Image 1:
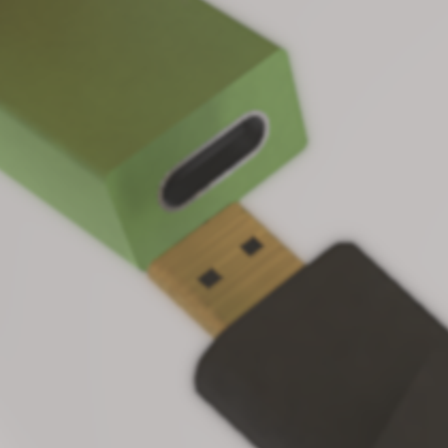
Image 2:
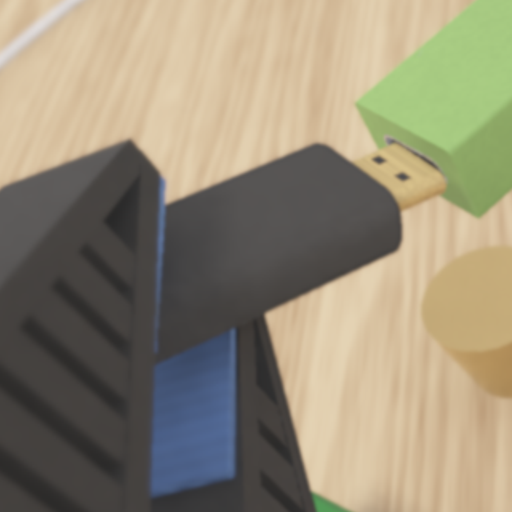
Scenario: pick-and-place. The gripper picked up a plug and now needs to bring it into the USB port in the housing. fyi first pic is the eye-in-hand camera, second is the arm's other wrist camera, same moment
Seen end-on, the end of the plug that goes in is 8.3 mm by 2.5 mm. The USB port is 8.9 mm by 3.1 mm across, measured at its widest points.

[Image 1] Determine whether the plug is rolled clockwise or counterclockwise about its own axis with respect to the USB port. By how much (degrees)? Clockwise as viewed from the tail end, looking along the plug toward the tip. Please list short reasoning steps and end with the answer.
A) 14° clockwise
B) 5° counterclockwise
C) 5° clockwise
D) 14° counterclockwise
Across its tip, its midline runs from [143, 273] to [238, 203]
Matched to the USB port, that would run from [143, 275] to [238, 201]
So it's rolled about 5° clockwise
=> C
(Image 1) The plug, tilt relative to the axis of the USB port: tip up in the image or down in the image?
Up
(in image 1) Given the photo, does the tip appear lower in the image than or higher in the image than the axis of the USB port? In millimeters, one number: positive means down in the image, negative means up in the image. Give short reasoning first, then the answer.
Tip at [192, 237], USB port at [214, 160]
Gap along the axis ≈ 1.7 mm
Pushed straight in, it lands at [174, 225]
Its miss has a component of 75.8 px down in the image
Scale that way ≈ 15.3 px/mm
Offset = 75.8 / 15.3 = 5.0 mm
=> 5.0
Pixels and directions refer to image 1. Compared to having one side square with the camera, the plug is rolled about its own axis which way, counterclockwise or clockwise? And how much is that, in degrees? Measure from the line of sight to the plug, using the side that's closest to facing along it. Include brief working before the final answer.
Across its tip, its midline runs from [143, 273] to [238, 203]
Square to the camera, that would run from [146, 282] to [237, 193]
So it's rolled about 25° clockwise
=> Clockwise, 25°
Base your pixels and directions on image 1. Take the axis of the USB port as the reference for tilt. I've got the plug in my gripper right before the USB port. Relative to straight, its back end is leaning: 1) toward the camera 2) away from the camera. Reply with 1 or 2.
2
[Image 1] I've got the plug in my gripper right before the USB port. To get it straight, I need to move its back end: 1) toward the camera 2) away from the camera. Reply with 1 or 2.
1
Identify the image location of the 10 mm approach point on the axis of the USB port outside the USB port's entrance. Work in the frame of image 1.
[323, 232]
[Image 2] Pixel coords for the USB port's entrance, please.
[414, 159]
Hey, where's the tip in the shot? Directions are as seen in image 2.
[419, 167]
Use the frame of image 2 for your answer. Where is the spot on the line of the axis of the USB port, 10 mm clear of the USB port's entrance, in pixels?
[340, 223]
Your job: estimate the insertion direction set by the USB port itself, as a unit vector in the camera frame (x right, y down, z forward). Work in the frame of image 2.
[0.76, -0.63, 0.19]
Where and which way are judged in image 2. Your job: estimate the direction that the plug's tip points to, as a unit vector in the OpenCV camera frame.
[0.86, -0.34, 0.37]
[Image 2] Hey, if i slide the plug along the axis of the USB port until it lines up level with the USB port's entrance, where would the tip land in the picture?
[433, 155]
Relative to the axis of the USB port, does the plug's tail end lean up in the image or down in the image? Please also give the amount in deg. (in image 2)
Up, 15°
